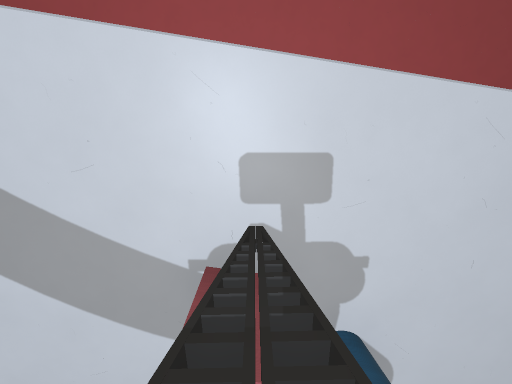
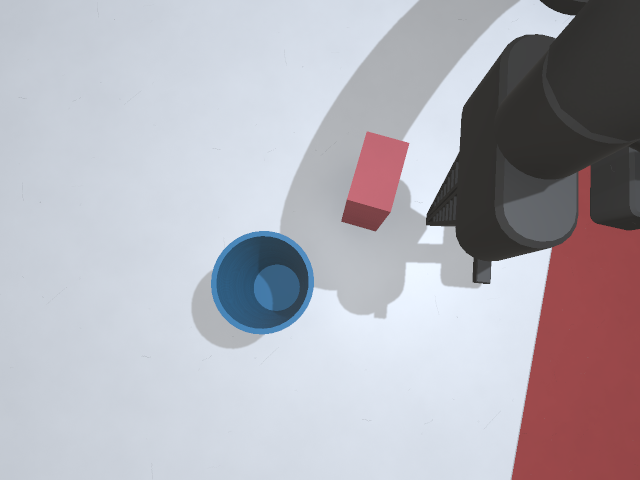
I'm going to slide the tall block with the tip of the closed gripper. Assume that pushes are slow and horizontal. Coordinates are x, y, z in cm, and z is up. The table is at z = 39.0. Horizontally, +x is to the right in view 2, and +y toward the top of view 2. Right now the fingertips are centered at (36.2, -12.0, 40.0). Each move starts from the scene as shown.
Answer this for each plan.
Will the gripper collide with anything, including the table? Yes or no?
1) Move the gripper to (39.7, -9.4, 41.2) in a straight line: No
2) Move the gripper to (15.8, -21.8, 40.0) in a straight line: Yes
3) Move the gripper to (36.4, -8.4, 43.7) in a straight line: No
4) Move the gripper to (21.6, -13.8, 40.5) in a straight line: Yes
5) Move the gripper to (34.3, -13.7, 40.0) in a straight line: No
